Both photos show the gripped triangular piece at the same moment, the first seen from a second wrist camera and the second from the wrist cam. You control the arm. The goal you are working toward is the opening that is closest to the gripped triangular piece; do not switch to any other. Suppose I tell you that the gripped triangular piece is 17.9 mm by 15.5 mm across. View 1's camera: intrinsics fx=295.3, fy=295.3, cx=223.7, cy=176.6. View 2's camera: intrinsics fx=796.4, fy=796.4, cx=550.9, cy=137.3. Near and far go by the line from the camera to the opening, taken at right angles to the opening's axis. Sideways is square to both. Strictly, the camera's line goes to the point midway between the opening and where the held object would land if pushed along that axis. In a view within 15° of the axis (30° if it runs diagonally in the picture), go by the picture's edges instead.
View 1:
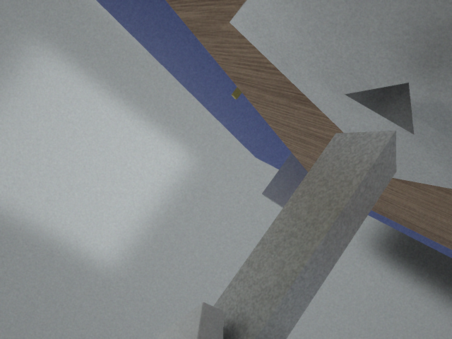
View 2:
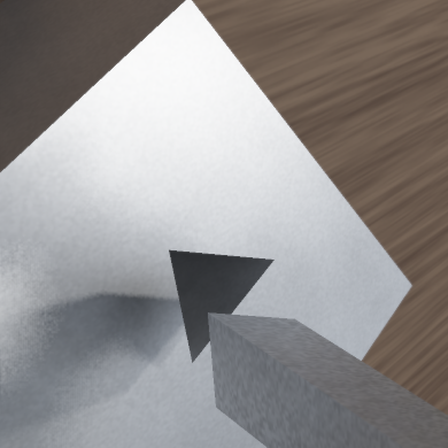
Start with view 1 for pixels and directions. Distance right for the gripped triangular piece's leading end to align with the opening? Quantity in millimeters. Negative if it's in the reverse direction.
-3.3

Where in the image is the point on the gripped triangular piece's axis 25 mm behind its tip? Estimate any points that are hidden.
(317, 229)

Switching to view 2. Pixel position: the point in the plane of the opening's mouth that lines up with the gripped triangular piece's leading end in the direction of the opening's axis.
(191, 320)

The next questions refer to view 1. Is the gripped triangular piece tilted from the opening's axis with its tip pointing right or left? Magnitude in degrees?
1 degree left

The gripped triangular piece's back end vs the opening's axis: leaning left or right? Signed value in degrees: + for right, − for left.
+1

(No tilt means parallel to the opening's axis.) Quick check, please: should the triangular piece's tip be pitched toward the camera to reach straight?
Yes

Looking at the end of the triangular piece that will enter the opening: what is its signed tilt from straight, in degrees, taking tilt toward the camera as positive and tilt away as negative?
-5°

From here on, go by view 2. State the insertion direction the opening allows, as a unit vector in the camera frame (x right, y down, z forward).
[-0.84, -0.19, 0.52]

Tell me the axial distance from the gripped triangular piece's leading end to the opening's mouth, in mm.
13.3

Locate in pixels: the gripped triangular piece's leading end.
(241, 346)

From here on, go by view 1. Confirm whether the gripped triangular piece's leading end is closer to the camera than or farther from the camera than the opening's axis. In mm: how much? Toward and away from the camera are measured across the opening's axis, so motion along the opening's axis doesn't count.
5.0 mm closer

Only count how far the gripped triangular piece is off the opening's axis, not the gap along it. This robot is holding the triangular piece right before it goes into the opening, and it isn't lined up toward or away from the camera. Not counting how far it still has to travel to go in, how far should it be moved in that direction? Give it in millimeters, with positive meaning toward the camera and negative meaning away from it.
-5.0 mm

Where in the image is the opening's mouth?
(386, 105)

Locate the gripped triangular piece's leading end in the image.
(374, 145)

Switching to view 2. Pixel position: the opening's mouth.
(214, 290)

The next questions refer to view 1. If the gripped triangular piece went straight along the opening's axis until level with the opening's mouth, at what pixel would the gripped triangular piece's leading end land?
(405, 102)

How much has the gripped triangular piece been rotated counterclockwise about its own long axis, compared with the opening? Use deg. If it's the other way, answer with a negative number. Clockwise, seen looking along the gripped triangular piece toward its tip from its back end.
-3

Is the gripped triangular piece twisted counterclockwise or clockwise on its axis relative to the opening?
clockwise

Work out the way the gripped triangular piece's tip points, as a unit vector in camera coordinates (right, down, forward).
[0.60, -0.79, 0.13]

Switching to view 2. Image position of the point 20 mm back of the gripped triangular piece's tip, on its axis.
(322, 402)

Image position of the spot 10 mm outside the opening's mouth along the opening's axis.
(251, 308)
